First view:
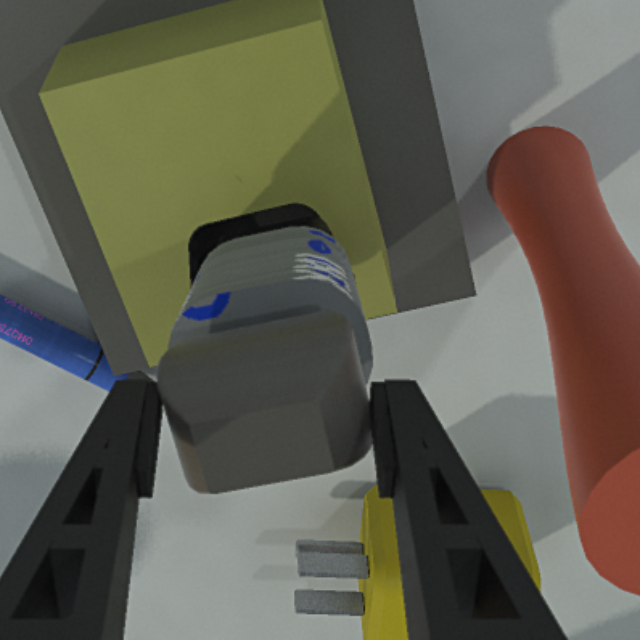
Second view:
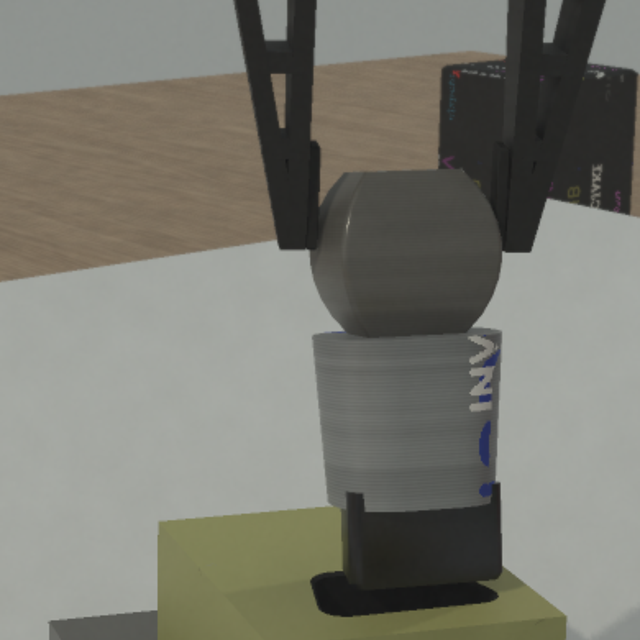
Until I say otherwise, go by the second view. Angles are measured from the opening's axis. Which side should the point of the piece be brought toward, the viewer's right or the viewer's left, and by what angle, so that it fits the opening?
The viewer's left, 3°
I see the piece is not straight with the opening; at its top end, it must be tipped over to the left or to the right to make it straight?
It must be tipped to the right.
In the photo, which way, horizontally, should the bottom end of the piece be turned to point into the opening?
Left
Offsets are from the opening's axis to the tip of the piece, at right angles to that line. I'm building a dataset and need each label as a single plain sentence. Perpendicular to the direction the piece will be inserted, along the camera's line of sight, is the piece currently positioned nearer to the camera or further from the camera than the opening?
It is positioned further from the camera.
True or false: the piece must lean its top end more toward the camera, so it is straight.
True
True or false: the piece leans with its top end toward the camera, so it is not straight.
False
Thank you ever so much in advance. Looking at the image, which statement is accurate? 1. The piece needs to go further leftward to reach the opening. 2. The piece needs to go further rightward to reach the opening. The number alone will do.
1
